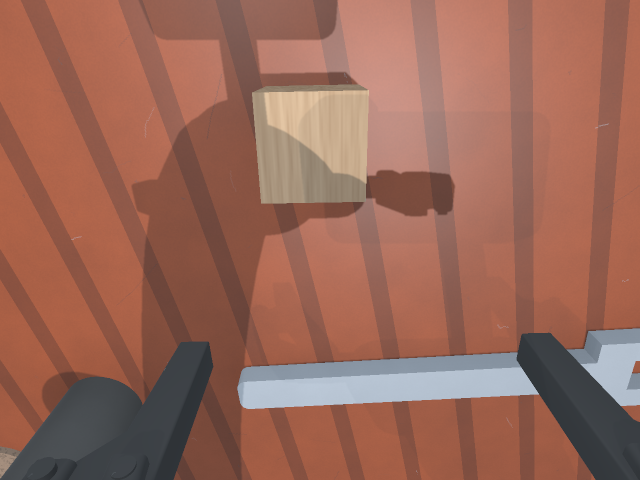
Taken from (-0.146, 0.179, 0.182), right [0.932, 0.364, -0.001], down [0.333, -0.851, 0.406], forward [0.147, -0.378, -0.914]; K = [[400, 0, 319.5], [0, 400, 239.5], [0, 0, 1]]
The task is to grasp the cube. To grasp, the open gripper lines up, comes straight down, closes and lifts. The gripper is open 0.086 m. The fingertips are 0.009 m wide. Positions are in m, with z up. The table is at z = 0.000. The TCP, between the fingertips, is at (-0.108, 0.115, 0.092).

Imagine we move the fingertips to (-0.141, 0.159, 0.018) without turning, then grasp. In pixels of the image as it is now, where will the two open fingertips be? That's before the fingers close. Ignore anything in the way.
(207, 122) and (424, 115)

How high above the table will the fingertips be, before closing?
0.018 m

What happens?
It's held firmly, and lifts cleanly.
